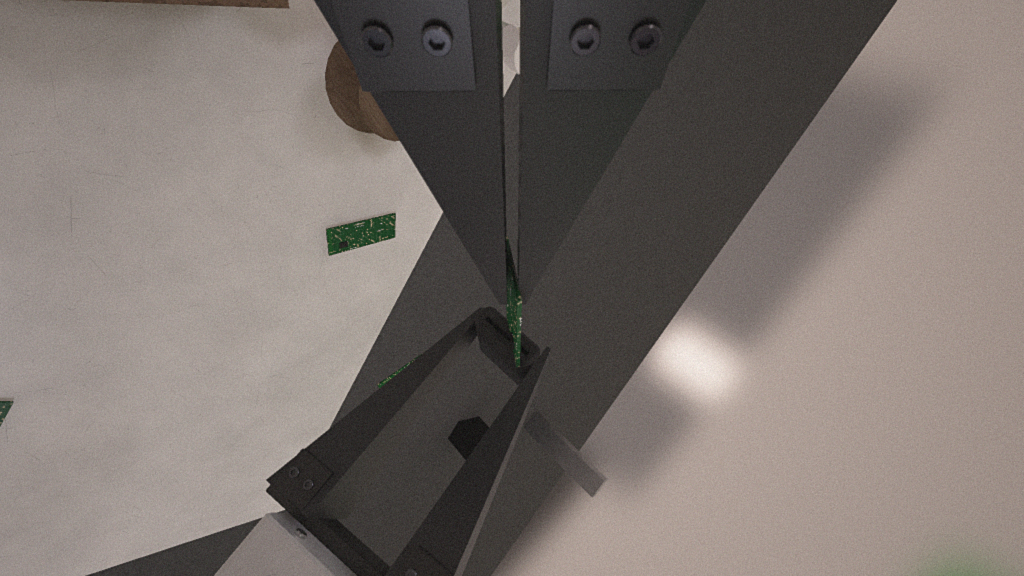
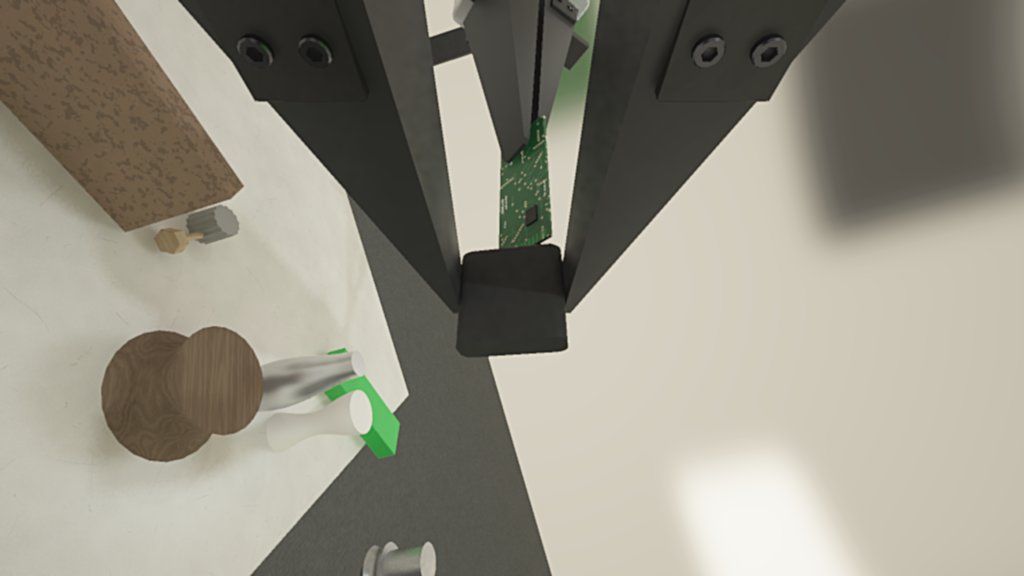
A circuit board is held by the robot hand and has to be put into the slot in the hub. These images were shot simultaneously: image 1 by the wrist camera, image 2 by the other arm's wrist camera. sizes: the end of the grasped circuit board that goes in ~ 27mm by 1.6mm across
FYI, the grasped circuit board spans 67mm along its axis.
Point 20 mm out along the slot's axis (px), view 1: [505, 317]

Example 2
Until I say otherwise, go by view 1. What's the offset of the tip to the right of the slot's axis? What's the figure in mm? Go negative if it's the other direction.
3.1

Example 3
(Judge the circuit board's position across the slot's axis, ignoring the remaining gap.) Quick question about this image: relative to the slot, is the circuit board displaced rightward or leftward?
It's displaced rightward.
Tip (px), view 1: [512, 340]

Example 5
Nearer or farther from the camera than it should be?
nearer

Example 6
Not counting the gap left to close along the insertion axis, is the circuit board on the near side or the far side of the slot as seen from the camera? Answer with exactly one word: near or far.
near
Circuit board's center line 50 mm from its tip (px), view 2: [522, 158]
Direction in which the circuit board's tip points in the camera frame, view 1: [0.00, 0.49, 0.87]
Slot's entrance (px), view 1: [506, 335]
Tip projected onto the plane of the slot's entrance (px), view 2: [524, 252]
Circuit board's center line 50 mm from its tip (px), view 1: [512, 290]
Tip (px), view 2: [524, 252]

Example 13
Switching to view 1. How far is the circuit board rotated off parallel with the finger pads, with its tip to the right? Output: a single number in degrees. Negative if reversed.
0
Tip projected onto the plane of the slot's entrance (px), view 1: [512, 340]

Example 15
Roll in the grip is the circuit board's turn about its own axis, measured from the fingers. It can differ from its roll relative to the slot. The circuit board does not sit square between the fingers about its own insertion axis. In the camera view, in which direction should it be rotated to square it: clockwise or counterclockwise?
Clockwise

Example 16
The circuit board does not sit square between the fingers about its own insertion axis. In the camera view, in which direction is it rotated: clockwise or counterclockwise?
Counterclockwise
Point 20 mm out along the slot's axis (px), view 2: [512, 212]
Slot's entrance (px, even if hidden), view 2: [512, 253]
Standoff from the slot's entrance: 0.2 mm

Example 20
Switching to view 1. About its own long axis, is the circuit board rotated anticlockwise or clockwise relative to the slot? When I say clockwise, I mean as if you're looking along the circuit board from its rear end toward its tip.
Clockwise

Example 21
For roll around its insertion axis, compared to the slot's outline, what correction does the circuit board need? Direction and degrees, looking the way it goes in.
Counterclockwise 36°
